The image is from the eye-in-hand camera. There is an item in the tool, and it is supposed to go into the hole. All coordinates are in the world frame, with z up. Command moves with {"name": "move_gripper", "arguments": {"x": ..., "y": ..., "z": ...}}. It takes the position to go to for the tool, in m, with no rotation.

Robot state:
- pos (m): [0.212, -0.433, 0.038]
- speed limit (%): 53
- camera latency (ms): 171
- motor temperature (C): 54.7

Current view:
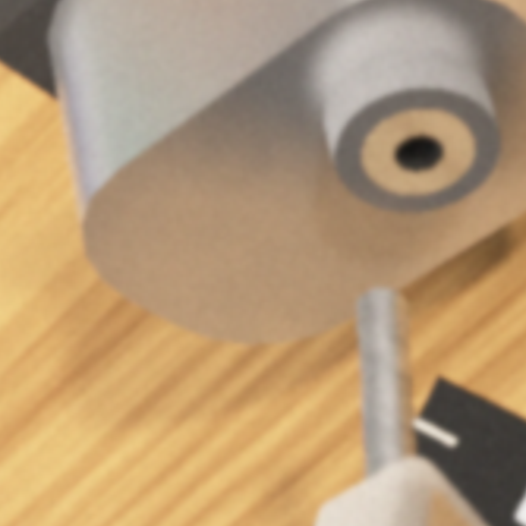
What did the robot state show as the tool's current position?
[0.212, -0.433, 0.038]
